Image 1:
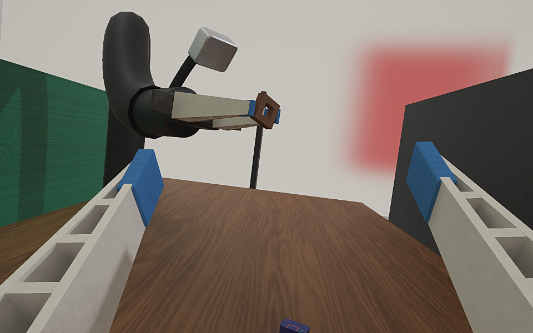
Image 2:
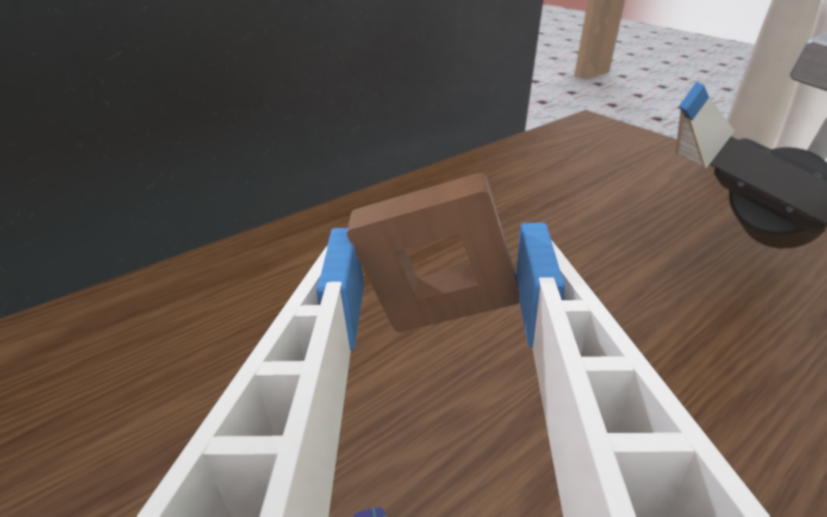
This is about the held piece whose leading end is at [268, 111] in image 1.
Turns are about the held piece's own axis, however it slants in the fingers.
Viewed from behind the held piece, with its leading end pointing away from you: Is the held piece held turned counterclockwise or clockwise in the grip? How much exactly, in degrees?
17 degrees counterclockwise

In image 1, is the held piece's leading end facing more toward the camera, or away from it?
Toward

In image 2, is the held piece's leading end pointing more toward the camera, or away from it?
Away
